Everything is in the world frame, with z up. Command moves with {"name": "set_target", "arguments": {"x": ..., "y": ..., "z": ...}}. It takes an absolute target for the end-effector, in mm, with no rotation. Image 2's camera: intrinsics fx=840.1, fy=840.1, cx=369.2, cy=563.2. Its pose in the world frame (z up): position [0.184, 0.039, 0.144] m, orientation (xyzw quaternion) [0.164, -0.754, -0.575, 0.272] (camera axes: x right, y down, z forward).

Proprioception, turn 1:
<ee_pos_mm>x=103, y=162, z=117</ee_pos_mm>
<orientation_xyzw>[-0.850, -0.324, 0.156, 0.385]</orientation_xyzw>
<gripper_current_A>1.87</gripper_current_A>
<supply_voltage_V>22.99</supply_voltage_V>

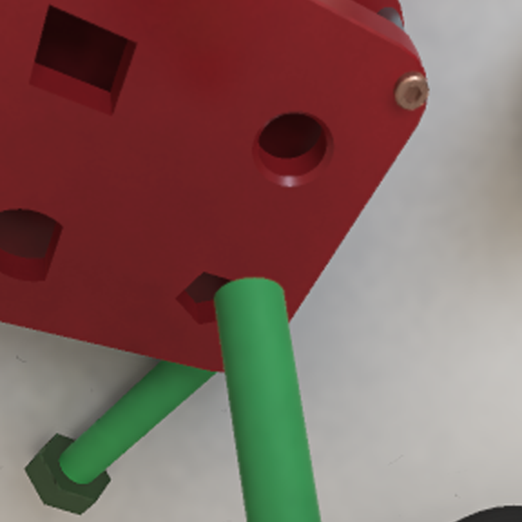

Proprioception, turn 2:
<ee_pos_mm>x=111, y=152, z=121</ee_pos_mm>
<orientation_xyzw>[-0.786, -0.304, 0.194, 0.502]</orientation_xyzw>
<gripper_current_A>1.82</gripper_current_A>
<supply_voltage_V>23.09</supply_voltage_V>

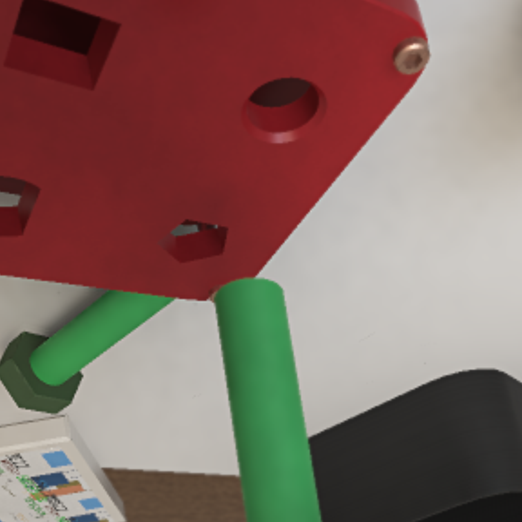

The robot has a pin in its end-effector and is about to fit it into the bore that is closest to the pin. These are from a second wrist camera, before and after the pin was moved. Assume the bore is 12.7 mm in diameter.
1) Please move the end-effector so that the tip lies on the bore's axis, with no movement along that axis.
{"name": "set_target", "arguments": {"x": 102, "y": 143, "z": 121}}
